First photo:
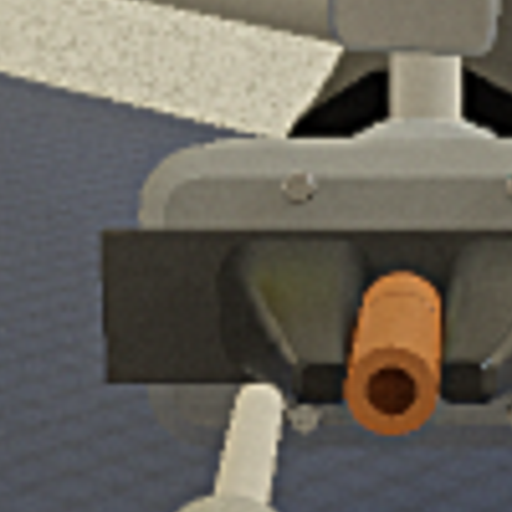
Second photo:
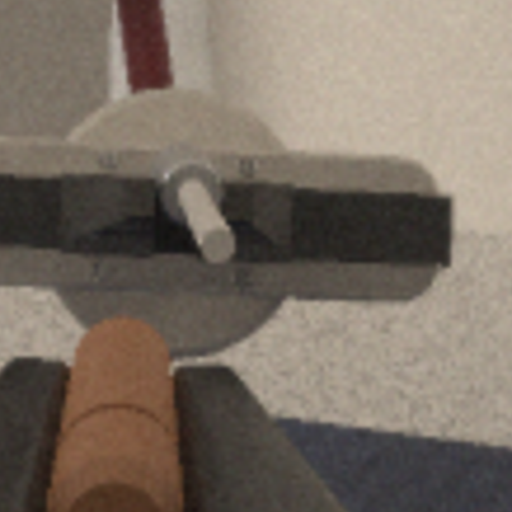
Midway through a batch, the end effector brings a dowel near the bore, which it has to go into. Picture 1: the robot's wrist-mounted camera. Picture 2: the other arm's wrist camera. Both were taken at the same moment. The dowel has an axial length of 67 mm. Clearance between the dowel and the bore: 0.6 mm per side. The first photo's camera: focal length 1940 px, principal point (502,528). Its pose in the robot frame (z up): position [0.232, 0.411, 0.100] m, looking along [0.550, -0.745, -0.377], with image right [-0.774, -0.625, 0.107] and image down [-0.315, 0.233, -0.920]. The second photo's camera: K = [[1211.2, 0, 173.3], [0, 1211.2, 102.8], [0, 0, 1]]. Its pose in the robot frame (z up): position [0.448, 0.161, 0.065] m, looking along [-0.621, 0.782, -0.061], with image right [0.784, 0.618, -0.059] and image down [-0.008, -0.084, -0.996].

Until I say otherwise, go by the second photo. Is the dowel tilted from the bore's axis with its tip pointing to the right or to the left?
Right
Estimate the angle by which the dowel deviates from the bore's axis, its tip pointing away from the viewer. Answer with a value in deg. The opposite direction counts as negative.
0
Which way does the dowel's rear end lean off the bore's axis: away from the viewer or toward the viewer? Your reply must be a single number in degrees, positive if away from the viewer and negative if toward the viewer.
0
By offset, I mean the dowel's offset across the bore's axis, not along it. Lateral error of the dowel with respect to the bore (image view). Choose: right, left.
Right
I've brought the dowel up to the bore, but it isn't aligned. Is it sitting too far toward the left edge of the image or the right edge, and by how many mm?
The right edge, 13 mm
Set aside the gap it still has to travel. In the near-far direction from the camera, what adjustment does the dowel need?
Move it farther from the camera.
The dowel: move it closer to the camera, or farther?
Farther
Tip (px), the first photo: (259,405)
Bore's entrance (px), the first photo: (391,391)
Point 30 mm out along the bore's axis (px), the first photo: (380,476)
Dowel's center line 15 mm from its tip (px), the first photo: (249,455)
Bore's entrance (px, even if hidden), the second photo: (121,365)
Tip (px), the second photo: (218,245)
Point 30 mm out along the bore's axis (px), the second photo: (125,291)
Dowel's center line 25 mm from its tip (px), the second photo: (200,210)
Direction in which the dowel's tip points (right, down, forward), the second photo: [0.07, 0.09, -0.99]
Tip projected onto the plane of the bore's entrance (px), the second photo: (236,305)
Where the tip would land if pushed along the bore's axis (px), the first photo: (285,331)
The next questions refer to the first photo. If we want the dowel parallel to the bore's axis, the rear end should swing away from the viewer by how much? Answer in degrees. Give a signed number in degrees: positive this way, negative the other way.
0
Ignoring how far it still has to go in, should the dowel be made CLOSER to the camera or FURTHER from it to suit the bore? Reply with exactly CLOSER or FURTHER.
FURTHER
